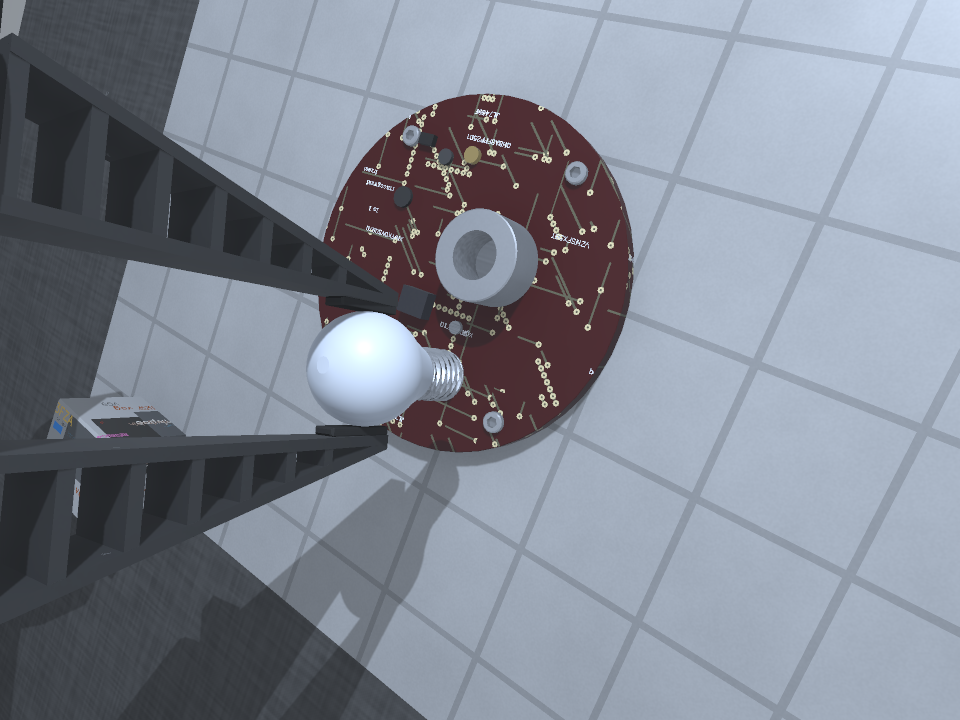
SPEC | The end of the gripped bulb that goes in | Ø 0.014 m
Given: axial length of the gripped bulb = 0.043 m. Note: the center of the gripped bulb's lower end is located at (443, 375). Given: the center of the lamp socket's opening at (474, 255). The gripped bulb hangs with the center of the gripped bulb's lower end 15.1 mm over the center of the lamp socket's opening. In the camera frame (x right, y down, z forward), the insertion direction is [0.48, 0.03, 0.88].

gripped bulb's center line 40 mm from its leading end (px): (334, 365)
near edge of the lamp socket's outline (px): (495, 257)
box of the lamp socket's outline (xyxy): [452, 230, 496, 279]
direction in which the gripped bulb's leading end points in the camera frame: [0.55, 0.07, 0.83]
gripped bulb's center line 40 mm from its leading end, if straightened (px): (345, 374)
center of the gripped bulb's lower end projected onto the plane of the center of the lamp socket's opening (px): (471, 375)
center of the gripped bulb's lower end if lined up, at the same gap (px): (446, 245)

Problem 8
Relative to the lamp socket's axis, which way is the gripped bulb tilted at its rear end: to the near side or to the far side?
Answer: far side

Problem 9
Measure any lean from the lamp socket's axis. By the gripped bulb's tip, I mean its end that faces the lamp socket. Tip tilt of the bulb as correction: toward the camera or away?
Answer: As correction, the tip should be tilted 5.0° away from the camera.

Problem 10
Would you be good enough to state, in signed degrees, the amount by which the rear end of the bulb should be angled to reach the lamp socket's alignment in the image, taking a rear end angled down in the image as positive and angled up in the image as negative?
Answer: +1.7°
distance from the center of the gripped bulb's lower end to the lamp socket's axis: 35 mm
